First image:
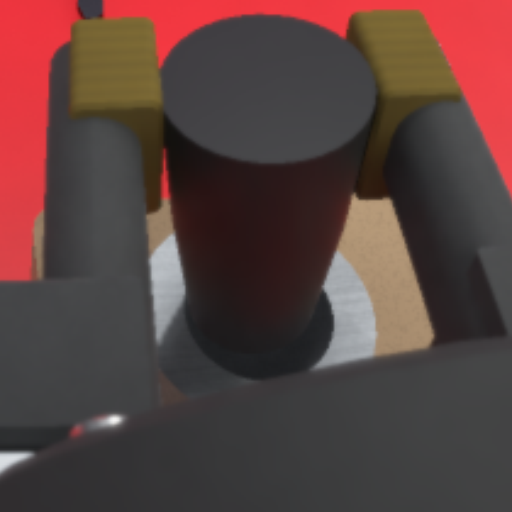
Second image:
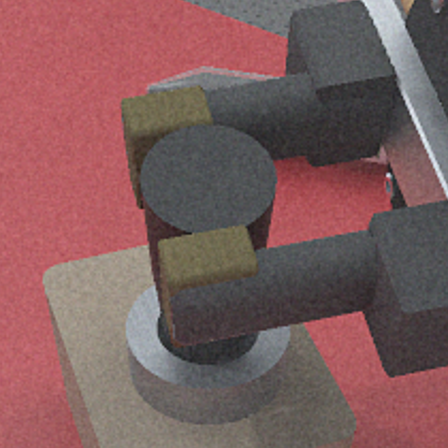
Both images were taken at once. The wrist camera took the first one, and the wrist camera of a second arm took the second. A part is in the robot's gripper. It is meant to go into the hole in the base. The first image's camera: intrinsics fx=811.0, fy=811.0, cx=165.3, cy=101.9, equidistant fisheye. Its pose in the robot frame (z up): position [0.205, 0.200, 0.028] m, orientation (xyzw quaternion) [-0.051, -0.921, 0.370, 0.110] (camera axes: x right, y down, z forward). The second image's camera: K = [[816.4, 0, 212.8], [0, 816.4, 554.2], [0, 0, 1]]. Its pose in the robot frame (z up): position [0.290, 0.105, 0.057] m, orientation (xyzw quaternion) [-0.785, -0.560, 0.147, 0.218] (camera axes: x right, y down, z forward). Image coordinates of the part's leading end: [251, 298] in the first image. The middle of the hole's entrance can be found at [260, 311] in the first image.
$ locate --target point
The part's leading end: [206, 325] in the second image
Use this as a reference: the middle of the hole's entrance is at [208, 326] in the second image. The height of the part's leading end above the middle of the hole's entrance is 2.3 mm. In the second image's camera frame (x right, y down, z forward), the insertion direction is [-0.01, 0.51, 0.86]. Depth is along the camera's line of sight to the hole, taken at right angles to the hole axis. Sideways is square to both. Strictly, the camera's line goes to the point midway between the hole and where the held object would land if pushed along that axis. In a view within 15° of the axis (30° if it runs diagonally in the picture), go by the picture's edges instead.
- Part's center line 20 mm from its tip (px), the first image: [258, 210]
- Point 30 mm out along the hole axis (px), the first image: [326, 181]
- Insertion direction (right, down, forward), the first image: [-0.16, 0.69, 0.70]
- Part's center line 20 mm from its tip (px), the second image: [207, 262]
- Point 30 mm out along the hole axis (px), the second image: [209, 204]
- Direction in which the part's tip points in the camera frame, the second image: [-0.02, 0.32, 0.95]
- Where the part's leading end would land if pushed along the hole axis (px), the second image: [206, 333]
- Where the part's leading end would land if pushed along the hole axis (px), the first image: [247, 306]
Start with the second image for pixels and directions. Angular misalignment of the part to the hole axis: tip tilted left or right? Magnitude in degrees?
0 degrees
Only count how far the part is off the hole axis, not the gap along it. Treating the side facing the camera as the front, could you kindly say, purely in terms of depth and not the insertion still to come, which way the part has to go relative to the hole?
Toward the back
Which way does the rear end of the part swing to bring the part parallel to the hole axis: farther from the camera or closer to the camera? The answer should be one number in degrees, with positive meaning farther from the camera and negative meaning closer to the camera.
12
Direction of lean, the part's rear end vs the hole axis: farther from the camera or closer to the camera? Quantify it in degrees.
12 degrees closer
